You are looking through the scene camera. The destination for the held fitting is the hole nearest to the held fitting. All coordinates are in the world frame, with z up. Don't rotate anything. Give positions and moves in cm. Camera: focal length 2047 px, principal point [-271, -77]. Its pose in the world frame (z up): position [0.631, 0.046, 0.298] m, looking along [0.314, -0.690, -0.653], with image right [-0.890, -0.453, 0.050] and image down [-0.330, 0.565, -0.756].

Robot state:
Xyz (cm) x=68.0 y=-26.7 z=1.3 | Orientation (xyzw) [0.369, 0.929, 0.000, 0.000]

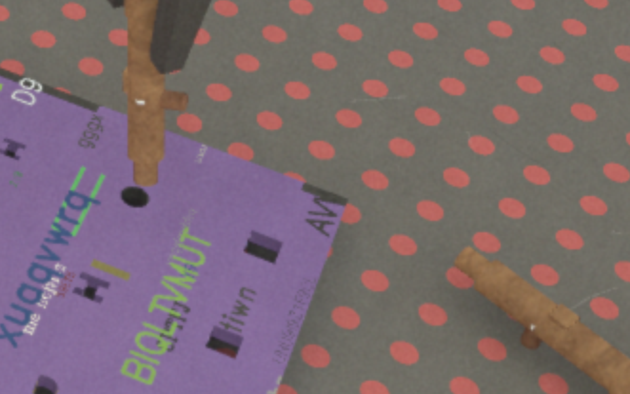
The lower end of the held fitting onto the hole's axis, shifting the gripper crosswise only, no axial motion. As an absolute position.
x=68.2 y=-27.0 z=1.3

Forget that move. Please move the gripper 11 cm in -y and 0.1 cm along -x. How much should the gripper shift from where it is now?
x=-0.1 y=-11.0 z=0.0
